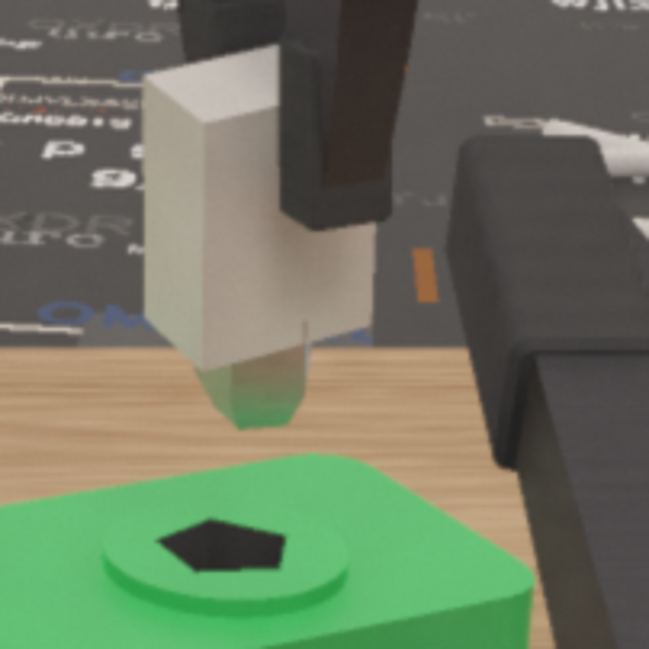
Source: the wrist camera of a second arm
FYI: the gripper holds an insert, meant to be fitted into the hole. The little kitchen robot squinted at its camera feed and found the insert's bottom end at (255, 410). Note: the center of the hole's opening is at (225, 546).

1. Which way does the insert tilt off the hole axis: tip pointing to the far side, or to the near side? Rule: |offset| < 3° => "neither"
Far side

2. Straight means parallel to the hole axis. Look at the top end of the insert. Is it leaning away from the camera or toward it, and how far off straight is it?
Toward the camera, 11.2 degrees

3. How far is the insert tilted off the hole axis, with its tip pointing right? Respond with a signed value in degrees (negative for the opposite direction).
1.4

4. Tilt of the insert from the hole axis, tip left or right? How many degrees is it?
1.4° right

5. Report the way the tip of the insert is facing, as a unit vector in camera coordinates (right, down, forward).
[0.03, 0.90, 0.44]

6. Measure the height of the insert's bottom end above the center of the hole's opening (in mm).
16.2

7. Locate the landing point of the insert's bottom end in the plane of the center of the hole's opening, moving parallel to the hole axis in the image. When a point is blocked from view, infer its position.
(249, 548)

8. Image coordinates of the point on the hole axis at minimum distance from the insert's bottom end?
(231, 408)
